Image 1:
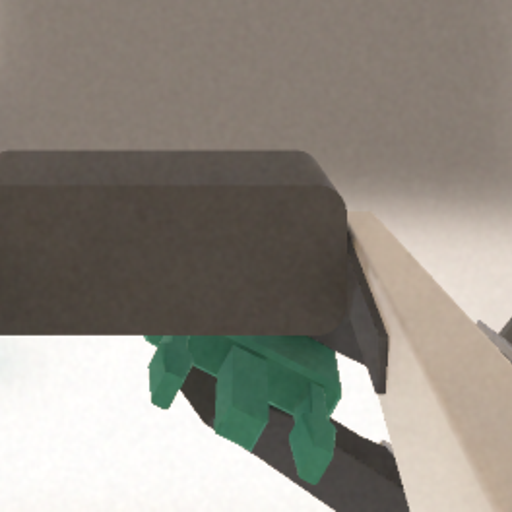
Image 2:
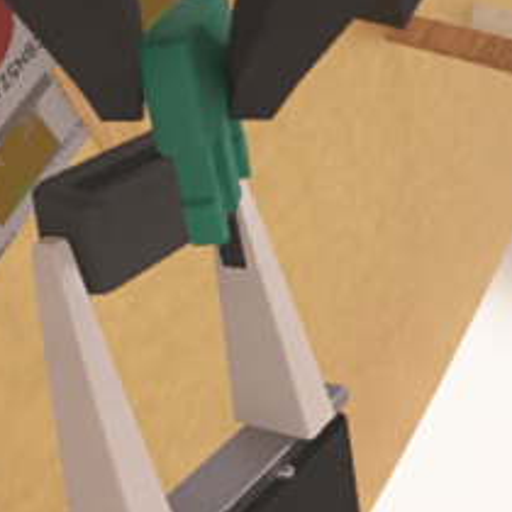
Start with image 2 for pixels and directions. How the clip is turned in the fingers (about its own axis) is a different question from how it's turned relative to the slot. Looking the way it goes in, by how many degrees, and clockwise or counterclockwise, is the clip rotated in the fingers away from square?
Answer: It's rotated 13° clockwise away from square.
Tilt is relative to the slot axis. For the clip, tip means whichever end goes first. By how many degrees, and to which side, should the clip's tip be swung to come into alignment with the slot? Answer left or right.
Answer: 8 degrees, left
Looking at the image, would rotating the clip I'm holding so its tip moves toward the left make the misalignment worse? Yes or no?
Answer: No
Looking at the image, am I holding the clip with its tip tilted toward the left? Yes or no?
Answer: No
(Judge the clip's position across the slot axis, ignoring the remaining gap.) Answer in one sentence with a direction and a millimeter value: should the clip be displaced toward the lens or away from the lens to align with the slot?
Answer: It should be displaced 28.6 mm away from the lens.
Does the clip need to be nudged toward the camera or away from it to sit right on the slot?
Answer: Away from it
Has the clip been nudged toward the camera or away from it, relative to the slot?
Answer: Toward it
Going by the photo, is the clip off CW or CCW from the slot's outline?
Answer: It's off 26° CCW.
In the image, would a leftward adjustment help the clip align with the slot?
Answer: Yes
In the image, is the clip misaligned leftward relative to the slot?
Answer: No
